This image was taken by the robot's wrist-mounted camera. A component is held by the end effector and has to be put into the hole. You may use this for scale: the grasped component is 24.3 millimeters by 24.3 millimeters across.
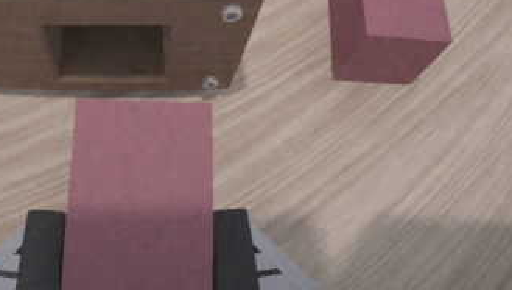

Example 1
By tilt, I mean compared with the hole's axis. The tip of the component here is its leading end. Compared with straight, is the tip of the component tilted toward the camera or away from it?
The tip is tilted 6° toward the camera.

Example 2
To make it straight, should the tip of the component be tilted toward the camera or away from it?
The tip should be tilted 6° away from the camera.

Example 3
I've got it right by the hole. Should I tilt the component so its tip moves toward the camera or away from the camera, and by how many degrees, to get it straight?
Tip away from the camera, 6°

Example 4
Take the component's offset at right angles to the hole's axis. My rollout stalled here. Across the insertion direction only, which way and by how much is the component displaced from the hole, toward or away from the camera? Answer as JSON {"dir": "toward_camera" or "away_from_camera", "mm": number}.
{"dir": "away_from_camera", "mm": 2.9}

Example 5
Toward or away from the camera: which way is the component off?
Away from the camera

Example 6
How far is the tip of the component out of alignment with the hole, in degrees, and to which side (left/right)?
2 degrees, right

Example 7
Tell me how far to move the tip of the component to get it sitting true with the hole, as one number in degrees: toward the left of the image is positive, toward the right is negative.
2°

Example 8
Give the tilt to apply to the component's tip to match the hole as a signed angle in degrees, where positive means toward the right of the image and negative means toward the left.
-2°

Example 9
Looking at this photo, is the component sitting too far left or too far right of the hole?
It's sitting too far right.
